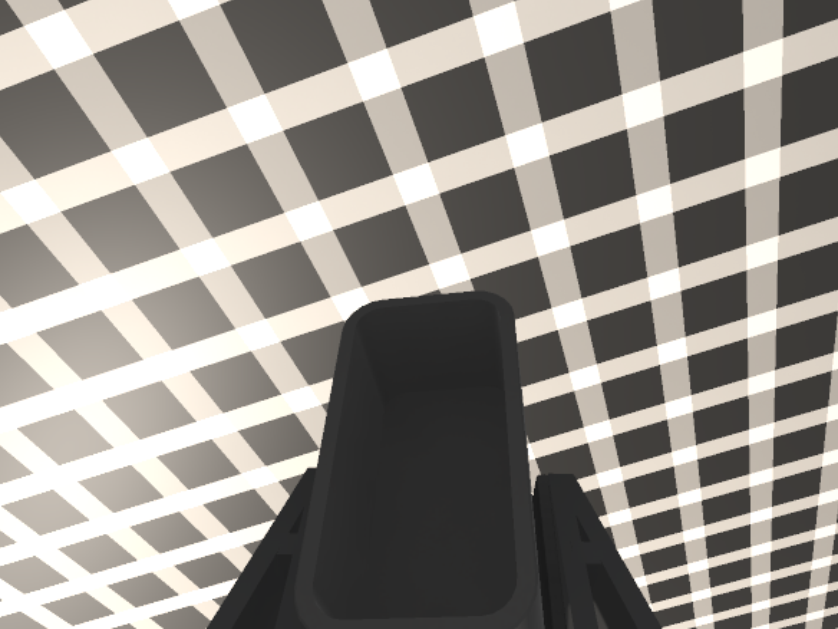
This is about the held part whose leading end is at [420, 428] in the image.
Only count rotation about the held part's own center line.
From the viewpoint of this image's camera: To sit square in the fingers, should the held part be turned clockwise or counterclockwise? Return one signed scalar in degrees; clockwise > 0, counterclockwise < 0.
0

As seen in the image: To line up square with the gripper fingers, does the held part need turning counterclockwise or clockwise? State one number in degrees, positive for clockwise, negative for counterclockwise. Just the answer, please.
0

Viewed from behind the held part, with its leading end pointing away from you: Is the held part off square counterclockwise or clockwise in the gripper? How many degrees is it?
0 degrees
